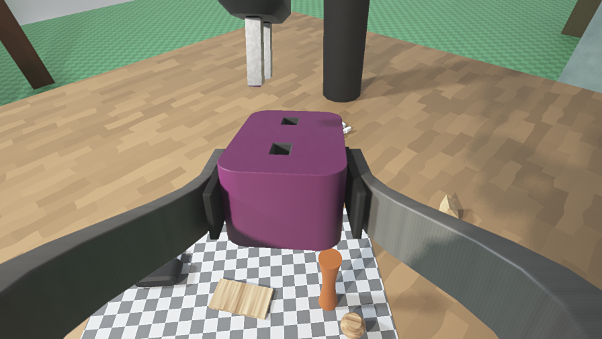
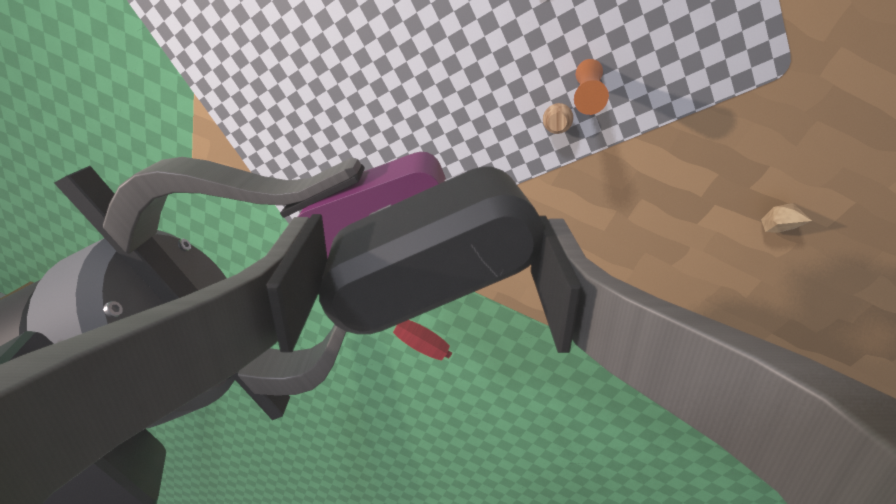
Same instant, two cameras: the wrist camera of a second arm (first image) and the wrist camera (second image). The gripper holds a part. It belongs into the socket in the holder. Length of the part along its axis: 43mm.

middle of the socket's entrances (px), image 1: (286, 133)
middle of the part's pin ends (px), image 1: (261, 81)
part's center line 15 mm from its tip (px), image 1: (260, 31)
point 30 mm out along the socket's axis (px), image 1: (284, 17)
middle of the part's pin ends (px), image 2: (420, 198)
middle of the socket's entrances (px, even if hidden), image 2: (380, 233)
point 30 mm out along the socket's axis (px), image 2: (365, 285)
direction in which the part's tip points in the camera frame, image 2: [-0.10, -0.44, 0.89]
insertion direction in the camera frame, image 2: [-0.01, -0.46, 0.89]
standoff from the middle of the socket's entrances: 10.8 mm
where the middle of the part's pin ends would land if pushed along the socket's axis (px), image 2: (422, 184)
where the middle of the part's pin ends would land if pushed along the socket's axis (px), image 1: (263, 113)

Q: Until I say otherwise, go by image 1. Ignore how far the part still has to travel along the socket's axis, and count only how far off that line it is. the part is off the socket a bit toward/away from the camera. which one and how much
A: away, 19.0 mm

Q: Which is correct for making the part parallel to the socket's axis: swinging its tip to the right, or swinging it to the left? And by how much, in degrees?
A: 1.6° right

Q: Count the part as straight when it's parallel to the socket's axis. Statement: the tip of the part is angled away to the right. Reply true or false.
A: false

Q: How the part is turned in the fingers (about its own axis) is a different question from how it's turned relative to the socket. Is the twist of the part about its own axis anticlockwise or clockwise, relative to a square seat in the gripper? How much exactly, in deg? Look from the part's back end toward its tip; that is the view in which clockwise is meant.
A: 24.0° anticlockwise

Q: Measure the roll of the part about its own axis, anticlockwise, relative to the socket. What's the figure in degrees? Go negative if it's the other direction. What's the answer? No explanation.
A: 3.1

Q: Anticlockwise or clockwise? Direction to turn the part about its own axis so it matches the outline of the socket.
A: clockwise

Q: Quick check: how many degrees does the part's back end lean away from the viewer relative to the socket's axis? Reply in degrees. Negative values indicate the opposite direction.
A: 5.4
